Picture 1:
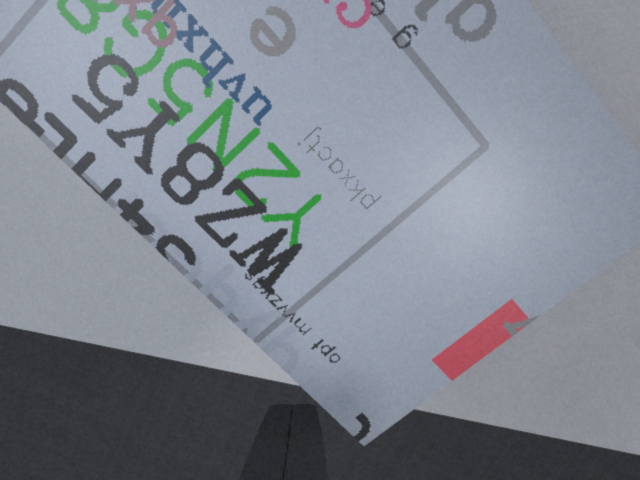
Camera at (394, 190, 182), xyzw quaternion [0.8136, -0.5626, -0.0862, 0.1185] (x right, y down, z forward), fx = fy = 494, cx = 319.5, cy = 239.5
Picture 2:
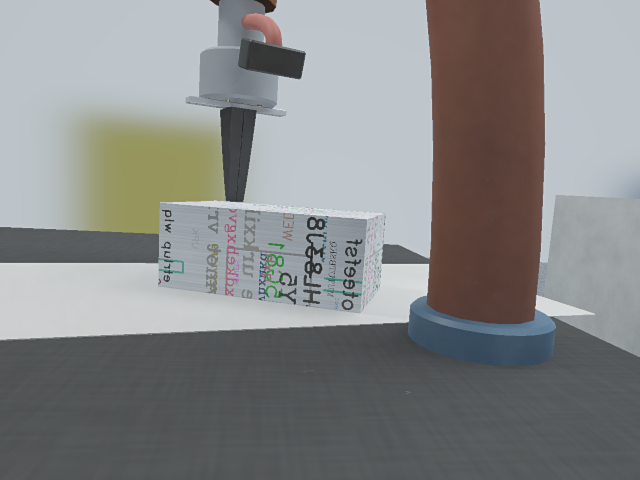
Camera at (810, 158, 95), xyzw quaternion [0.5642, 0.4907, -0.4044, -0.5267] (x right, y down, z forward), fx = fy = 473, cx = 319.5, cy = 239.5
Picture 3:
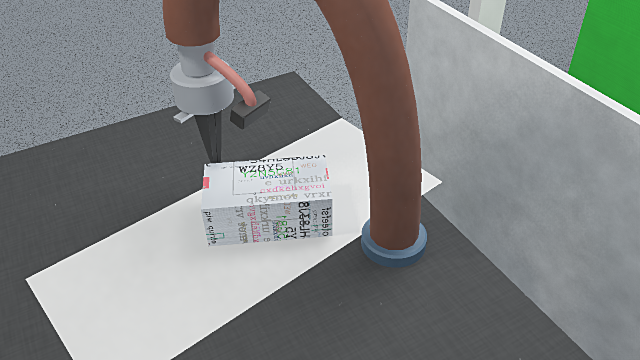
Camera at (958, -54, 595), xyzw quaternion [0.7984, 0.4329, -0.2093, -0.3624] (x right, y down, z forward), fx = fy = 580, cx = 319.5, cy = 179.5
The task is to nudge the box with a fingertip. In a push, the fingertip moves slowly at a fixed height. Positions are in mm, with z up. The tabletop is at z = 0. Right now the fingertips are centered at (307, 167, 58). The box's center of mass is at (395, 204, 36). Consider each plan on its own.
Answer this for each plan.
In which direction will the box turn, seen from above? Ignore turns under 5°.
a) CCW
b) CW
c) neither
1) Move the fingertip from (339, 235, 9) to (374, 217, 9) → c
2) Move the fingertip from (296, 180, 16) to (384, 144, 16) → a
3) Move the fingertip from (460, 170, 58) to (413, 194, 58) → c
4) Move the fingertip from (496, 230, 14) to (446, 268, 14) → a
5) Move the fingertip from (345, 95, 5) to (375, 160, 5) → c
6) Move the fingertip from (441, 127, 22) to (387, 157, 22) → b
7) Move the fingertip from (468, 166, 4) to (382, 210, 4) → c
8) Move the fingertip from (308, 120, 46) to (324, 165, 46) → b
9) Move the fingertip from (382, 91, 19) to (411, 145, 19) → a
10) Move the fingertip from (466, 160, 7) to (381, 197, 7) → b
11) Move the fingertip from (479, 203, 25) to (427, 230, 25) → a
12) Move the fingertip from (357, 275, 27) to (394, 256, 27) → b
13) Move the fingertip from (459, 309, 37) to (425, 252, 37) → c
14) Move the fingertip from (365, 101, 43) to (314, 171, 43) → b
